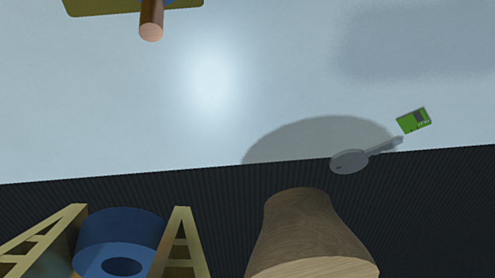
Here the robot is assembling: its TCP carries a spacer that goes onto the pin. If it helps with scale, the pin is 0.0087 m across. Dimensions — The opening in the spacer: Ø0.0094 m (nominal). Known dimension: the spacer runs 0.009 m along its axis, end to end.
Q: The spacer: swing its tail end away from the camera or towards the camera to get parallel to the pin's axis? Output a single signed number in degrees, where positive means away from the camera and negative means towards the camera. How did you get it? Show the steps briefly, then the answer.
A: If it were straight, the spacer would be seen about 64° from end-on
It's seen about 58° from end-on
Its tail end leans 64 - 58 = 6° towards the camera, so its leading end points away from the camera
So: 6

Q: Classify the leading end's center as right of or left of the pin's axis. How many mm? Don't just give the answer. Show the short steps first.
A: Leading end at (127, 232), pin at (150, 32)
Gap along the axis ≈ 78.9 mm
Pushed straight on, it lands at (144, 26)
Its miss has a component of 7.1 px left
Scale that way ≈ 2.91 px/mm
Offset = 7.1 / 2.91 = 2.4 mm
So: left, 2.4 mm

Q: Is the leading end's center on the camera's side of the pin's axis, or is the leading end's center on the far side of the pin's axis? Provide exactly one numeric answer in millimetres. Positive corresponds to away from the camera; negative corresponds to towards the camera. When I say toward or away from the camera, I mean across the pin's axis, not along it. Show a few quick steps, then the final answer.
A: Leading end at (127, 232), pin at (150, 32)
Gap along the axis ≈ 78.9 mm
Pushed straight on, it lands at (144, 26)
Its miss has a component of 4.9 px towards the camera
Scale that way ≈ 2.23 px/mm
Offset = 4.9 / 2.23 = 2.2 mm
So: -2.2

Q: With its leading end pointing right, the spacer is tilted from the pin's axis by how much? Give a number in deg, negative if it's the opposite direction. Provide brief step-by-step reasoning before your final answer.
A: Leading end at (127, 232)
10 mm back along its center line: (121, 269)
If it were straight, that would be at (124, 271)
The difference has a component of 2.7 px left
At about 4.48 px/mm, that's 2.7 / 4.48 = 0.6 mm
Its tail end leans asin(0.6 / 10) = 3° that way, so its leading end points right
So: 3
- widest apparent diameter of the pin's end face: 25 px
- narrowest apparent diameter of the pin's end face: 19 px
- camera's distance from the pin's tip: 17.0 cm
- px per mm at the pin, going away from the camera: 2.2
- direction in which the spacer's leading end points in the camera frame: [-0.05, -0.72, 0.69]
